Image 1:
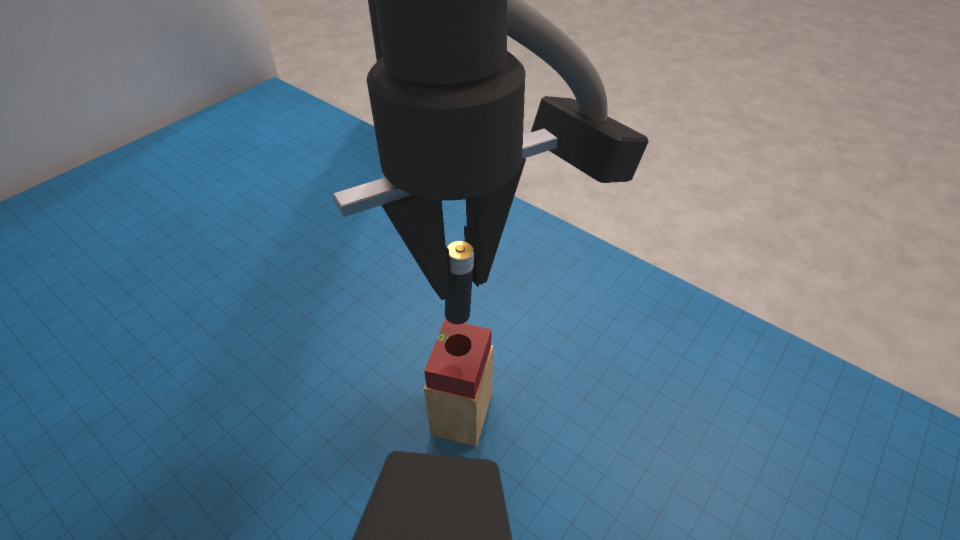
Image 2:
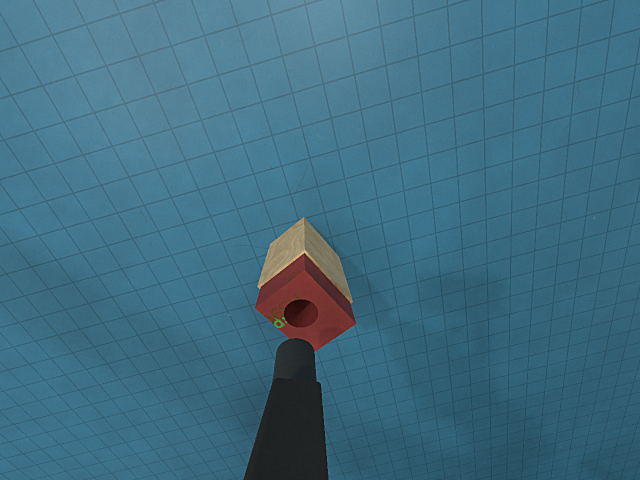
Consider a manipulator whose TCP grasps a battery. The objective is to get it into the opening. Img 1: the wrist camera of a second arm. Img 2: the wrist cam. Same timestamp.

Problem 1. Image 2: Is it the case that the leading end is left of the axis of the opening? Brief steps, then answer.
Leading end at [295, 353], opening at [301, 313]
Gap along the axis ≈ 25.4 mm
Pushed straight in, it lands at [296, 311]
Its miss has a component of 4.2 px left
Scale that way ≈ 2.15 px/mm
Offset = 4.2 / 2.15 = 2.0 mm
So: yes
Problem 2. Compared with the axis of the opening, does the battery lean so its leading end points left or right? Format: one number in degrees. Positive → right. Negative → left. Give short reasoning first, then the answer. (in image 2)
Leading end at [295, 353]
10 mm back along its center line: [294, 375]
If it were straight, that would be at [294, 376]
The difference has a component of 0.0 px left
At about 2.99 px/mm, that's 0.0 / 2.99 = 0.0 mm
Its tail end leans asin(0.0 / 10) = 0° that way
So: 0
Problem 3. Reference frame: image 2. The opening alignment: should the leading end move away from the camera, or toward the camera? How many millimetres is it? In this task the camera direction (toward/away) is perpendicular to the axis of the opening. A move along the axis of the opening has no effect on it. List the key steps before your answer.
Image 2: leading end at [295, 353], opening at [301, 313]
Image 1: leading end at [457, 315], opening at [458, 345]
Let g be the gap along the axis, d the offset away from image 2's camera, and s the offset to the right in image 2
s ≈ -2.0 mm
In image 2 it looks 14.2 mm out along the axis: 0.61 g + 0.79 d + 0.01 s = 14.2
In image 1 it looks 16.8 mm out along the axis: 0.58 g - 0.4 d - 0.71 s = 16.8
Solving: g = 25.4 mm, d = -1.6 mm
So: away, 1.6 mm
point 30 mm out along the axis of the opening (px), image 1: [456, 313]
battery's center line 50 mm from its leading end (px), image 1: [460, 249]
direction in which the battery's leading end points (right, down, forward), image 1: [-0.06, 0.71, 0.70]
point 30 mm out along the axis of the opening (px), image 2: [300, 366]
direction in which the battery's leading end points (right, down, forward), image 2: [-0.07, -0.30, 0.95]
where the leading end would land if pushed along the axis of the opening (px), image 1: [458, 341]
